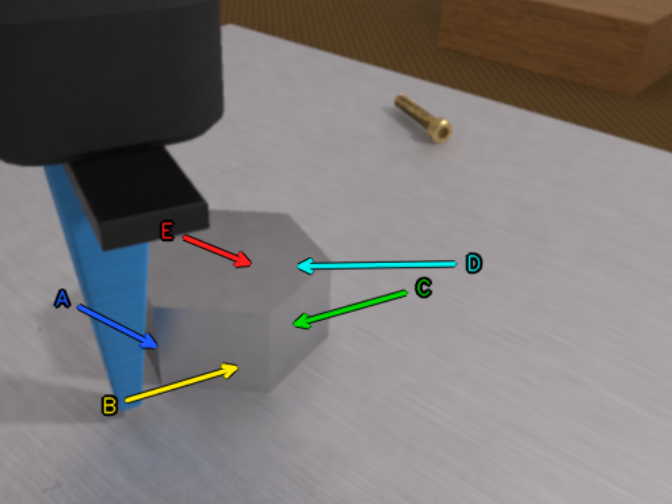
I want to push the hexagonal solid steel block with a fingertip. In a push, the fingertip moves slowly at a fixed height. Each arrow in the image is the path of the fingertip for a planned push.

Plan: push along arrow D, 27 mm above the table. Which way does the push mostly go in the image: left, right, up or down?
left

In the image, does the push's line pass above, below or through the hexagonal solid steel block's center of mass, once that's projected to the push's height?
Through it

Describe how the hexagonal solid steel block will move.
It slides along with almost no turn.
